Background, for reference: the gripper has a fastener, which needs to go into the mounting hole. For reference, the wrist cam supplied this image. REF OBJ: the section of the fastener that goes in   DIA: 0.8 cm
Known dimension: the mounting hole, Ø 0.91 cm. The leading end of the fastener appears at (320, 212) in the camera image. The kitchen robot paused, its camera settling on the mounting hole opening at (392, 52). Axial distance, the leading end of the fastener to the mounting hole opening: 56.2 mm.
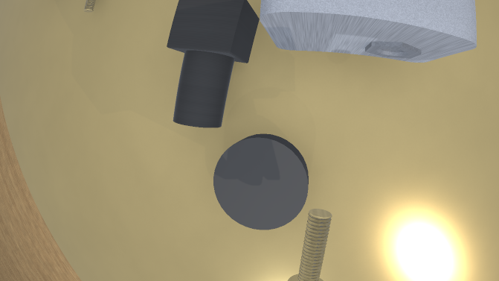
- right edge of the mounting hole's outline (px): (404, 54)
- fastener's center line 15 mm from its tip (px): (313, 252)
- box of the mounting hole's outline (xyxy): [380, 49, 404, 55]
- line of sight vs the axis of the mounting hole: 77 degrees
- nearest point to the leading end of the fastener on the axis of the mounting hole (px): (378, 198)
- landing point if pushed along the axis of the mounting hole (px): (331, 33)

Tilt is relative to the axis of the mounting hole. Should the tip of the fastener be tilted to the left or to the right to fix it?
The tip should be tilted to the left.

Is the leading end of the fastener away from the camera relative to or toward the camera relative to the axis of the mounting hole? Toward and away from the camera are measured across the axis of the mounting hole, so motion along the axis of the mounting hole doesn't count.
toward

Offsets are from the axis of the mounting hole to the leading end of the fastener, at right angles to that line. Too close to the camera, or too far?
Too close.

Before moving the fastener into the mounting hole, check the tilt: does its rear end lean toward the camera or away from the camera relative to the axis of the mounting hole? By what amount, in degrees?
toward, 5 degrees
